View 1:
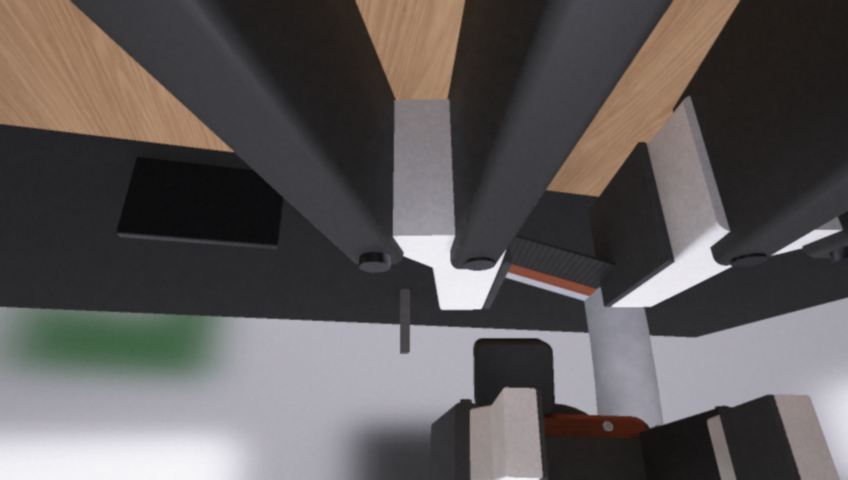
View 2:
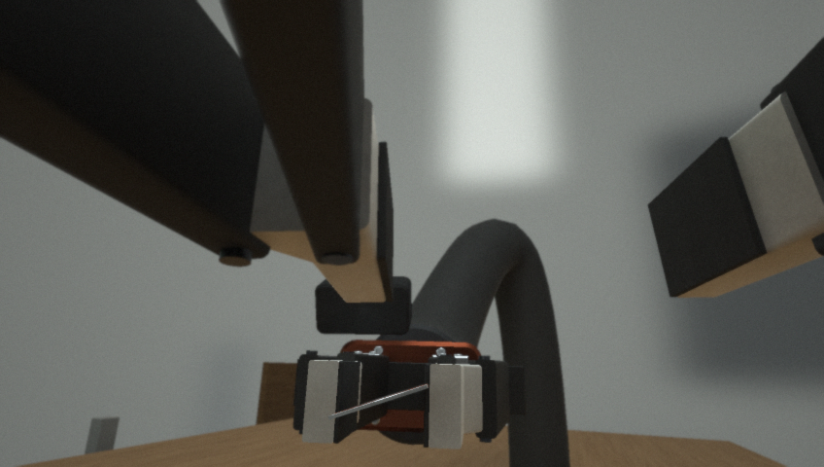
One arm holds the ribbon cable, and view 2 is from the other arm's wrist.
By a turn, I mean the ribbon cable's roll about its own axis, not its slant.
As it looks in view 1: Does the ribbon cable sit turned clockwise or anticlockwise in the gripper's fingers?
Clockwise
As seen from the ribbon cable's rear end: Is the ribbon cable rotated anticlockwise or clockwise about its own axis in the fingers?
Clockwise
